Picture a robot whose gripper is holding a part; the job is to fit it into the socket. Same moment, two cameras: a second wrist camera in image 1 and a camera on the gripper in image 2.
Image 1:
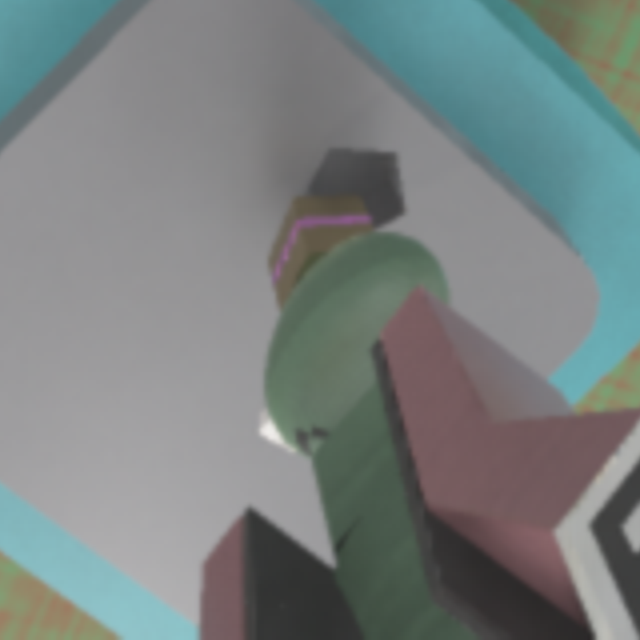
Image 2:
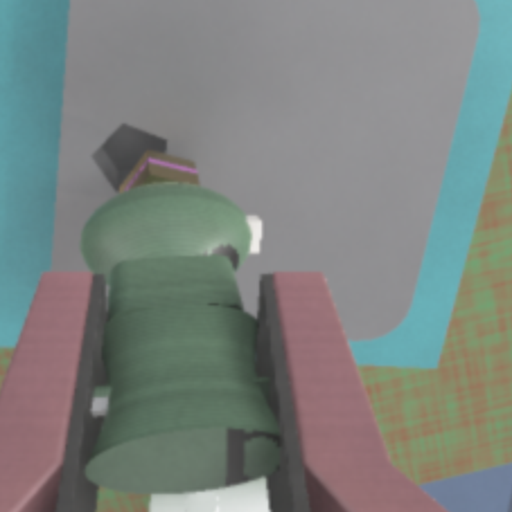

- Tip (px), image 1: (321, 232)
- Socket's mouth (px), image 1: (355, 193)
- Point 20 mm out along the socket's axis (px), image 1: (398, 304)
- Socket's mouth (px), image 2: (132, 159)
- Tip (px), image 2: (160, 181)
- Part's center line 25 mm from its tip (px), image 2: (170, 270)
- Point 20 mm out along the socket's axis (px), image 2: (127, 227)
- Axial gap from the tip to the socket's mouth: 4 mm
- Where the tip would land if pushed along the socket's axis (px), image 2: (160, 170)
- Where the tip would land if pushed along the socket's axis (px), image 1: (315, 214)
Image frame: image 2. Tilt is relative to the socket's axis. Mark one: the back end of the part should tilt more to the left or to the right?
left
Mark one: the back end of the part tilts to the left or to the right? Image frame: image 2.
right
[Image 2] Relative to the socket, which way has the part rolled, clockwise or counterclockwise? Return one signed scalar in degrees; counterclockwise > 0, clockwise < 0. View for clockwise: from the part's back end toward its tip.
6.4
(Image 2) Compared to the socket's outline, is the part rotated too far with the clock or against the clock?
against
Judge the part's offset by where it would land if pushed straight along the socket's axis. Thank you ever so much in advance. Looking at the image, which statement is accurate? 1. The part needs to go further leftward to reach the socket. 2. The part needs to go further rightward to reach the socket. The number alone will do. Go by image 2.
1
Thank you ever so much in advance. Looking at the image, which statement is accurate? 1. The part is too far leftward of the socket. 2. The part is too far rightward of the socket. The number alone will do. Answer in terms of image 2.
2
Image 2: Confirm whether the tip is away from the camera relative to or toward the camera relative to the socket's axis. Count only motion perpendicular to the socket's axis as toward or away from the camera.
Away
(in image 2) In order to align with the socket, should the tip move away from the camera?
No
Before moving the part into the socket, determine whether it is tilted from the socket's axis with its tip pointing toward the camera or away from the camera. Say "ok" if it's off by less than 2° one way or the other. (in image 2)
Away
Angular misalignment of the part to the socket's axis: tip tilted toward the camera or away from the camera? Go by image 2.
Away
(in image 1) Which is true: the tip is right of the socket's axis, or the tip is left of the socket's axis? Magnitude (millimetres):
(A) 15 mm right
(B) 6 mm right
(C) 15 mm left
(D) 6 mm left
D
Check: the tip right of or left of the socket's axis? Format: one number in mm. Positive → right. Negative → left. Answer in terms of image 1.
-6
